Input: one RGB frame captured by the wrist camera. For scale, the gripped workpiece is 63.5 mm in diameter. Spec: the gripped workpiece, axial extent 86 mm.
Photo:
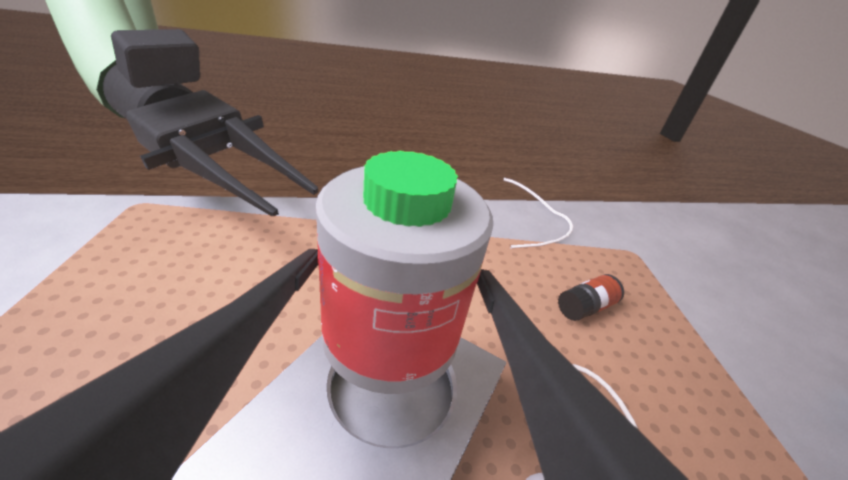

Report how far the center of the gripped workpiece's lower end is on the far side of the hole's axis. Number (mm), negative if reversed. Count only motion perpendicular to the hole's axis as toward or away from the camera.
-2
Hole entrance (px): (393, 380)
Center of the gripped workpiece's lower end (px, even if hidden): (390, 334)
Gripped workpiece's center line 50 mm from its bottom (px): (401, 253)
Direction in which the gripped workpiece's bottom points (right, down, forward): [-0.13, 0.79, 0.59]
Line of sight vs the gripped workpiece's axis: 38.9°

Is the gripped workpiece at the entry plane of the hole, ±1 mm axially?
No
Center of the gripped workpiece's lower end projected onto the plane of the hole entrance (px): (384, 383)
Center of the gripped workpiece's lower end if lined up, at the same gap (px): (400, 331)
